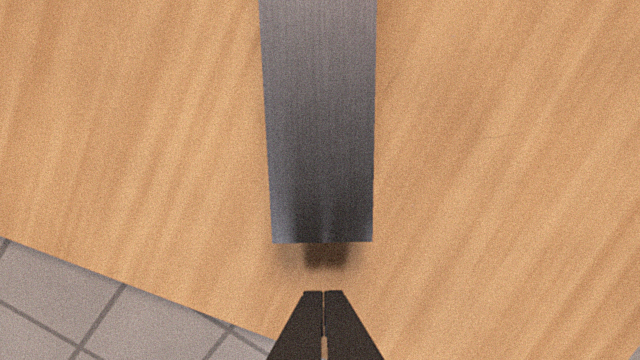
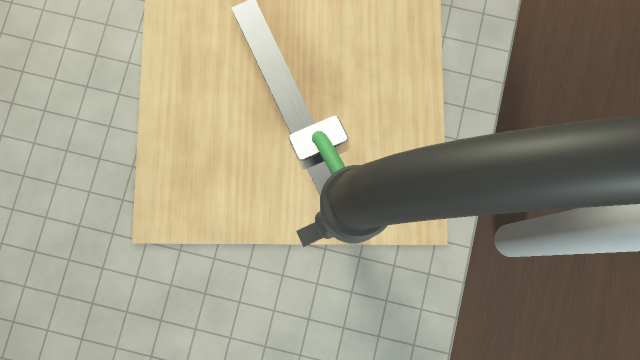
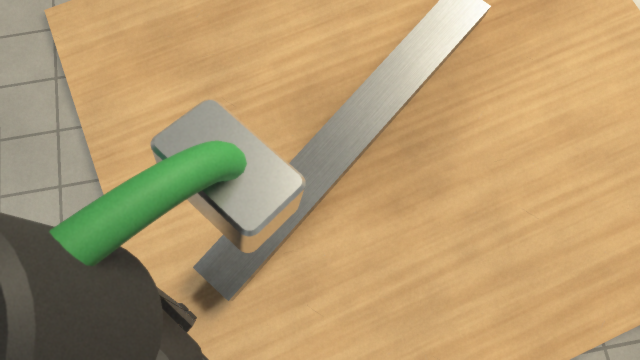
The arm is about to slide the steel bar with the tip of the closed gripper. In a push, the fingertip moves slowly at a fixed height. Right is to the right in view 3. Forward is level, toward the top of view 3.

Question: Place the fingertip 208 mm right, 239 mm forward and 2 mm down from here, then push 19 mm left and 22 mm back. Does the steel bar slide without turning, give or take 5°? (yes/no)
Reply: yes
